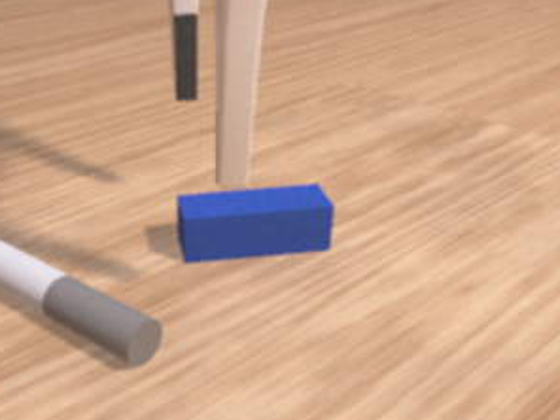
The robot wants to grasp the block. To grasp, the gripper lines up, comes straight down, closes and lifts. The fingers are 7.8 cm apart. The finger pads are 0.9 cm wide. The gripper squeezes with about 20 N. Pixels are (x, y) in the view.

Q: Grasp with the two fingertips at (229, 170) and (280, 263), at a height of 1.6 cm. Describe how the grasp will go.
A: It's held firmly, and lifts cleanly.
